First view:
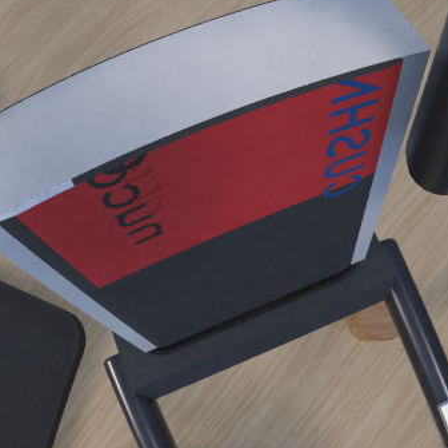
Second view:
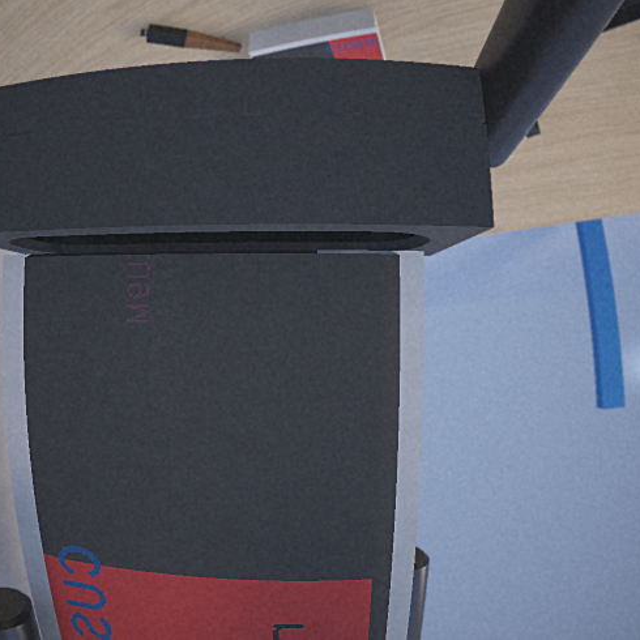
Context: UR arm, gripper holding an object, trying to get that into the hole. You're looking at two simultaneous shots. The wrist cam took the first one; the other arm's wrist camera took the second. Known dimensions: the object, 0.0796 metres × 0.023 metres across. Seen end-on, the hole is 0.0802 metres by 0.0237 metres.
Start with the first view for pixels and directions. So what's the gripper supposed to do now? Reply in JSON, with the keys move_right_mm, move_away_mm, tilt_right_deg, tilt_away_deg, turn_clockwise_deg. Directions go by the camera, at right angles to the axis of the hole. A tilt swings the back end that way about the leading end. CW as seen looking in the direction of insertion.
{"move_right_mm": 0.0, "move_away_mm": 0.2, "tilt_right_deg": 0, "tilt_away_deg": 0, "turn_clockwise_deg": 0}
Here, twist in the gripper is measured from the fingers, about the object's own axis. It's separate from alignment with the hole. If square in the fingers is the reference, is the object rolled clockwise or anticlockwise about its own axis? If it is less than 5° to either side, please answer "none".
Anticlockwise
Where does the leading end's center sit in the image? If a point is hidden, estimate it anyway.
(242, 277)
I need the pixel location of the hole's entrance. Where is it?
(242, 279)
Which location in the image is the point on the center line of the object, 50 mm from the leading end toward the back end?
(219, 207)
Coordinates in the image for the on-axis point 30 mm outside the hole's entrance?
(231, 244)
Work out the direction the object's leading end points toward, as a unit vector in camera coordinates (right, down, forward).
[0.00, 0.27, 0.96]
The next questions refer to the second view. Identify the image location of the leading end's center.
(209, 257)
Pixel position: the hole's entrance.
(209, 243)
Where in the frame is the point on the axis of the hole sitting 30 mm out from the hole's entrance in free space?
(209, 398)
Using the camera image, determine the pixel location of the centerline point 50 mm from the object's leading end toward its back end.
(212, 508)
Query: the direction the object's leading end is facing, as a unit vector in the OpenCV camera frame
[0.00, -1.00, 0.05]
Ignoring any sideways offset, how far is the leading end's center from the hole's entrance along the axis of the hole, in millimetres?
3 mm
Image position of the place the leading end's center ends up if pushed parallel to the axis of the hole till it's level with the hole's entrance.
(209, 243)
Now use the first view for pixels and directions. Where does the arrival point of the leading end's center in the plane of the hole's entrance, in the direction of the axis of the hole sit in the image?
(243, 280)
